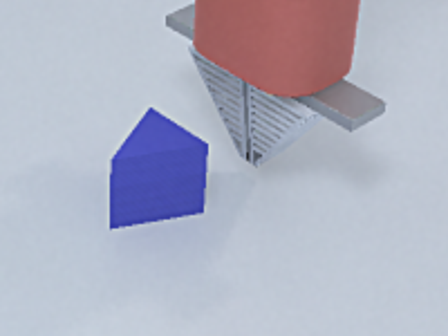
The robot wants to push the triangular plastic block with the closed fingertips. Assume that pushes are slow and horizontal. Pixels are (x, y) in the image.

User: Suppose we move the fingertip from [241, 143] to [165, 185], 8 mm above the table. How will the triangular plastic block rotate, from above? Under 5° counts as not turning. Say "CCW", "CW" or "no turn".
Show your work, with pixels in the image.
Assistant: In the image, it goes mostly left.
The center of mass is at [155, 171]. Projected to the push's height, it's at [154, 190].
The push's line passes through the center of mass.
Pushing left, through the center of mass, slides it with almost no turn.
Answer: no turn
